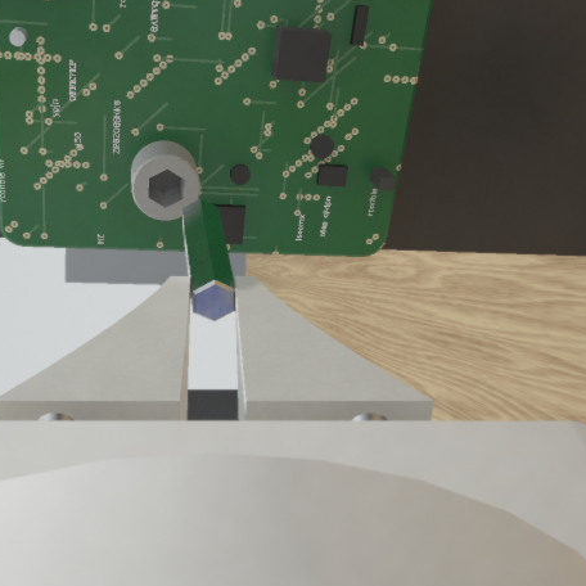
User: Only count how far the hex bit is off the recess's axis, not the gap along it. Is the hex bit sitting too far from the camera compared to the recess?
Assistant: Yes
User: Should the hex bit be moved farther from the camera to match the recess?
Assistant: No
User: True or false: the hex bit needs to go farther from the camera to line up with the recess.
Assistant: False
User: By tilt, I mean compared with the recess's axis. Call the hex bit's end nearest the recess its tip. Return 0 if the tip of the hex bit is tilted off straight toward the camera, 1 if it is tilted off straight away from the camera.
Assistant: 0
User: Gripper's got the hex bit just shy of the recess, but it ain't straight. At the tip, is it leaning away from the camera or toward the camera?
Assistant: Toward
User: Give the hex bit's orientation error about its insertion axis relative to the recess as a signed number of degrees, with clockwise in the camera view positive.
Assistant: -5°
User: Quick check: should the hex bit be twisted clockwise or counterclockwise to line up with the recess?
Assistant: clockwise
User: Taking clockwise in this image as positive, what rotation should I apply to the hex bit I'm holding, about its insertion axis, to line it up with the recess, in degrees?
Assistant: +5°
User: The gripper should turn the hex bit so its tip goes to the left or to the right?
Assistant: So the tip goes to the left.
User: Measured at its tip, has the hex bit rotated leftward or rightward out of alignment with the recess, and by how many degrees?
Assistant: Rightward, 2°
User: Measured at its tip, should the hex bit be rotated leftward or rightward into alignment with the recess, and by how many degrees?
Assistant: Leftward, 2°
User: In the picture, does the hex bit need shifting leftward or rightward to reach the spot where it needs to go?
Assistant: It needs shifting leftward.
